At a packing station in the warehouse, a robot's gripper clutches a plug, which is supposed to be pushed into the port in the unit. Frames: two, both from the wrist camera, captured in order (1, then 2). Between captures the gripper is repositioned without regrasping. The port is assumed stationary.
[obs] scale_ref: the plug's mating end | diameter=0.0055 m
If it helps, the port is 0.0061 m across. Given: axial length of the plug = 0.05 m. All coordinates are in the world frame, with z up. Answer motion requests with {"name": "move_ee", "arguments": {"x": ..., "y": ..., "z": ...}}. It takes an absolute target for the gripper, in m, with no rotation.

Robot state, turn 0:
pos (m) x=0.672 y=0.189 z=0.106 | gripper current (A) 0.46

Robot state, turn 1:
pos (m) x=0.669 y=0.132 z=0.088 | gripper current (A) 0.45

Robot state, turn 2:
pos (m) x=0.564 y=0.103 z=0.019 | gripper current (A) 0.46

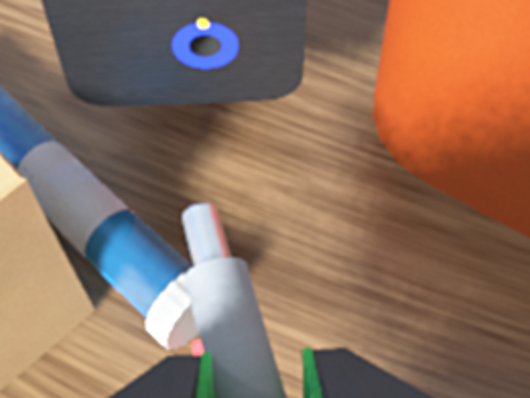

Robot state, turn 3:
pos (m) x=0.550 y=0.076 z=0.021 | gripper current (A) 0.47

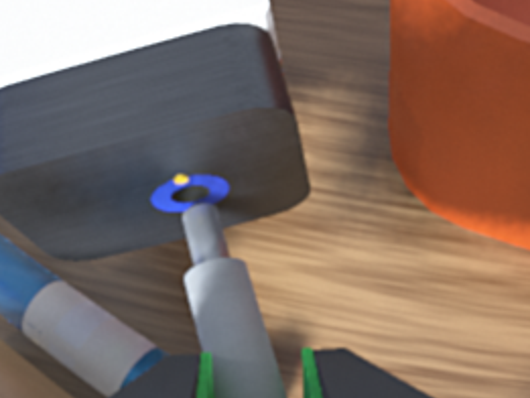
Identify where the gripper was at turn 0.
x=0.672 y=0.189 z=0.106

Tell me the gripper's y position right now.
0.076

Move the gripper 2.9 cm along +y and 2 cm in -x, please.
{"name": "move_ee", "arguments": {"x": 0.530, "y": 0.105, "z": 0.021}}
